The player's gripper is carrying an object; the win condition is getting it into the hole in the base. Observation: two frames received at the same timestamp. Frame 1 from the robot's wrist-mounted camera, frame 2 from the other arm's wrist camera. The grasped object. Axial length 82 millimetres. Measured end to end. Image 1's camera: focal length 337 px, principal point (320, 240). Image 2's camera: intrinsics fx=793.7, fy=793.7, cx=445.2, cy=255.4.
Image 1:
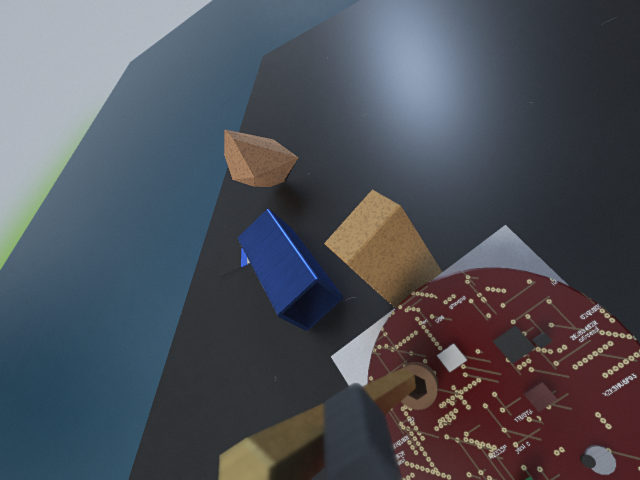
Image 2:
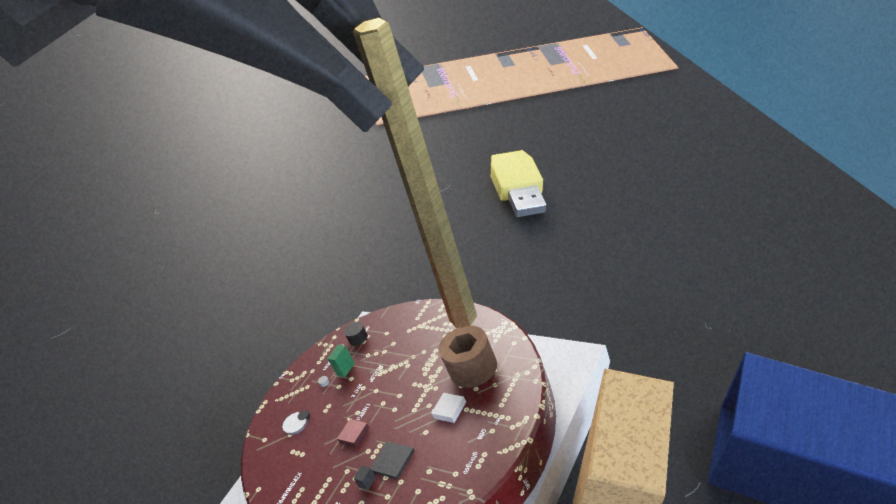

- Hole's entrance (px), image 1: (415, 386)
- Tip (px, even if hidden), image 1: (404, 381)
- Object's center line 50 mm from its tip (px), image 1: (351, 414)
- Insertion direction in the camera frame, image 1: [0.35, 0.23, 0.91]
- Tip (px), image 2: (463, 319)
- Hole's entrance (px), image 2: (462, 343)
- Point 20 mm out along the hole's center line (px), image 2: (439, 289)
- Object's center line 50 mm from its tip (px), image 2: (412, 158)
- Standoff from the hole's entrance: 10 mm
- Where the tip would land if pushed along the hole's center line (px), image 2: (474, 345)
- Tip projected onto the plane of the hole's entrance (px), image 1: (407, 376)
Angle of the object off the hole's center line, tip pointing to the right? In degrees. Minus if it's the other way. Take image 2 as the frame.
-4
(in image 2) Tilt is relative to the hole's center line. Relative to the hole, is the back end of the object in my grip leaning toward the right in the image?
Yes
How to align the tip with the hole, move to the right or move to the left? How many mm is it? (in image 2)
Left, 3 mm
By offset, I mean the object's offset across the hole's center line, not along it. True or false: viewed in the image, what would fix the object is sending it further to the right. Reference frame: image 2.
False
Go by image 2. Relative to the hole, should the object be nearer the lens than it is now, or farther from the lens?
Farther
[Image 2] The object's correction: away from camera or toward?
Away from the camera.
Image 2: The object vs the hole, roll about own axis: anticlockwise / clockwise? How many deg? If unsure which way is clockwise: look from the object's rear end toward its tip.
Clockwise, 3°
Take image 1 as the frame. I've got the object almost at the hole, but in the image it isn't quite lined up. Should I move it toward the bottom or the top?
bottom
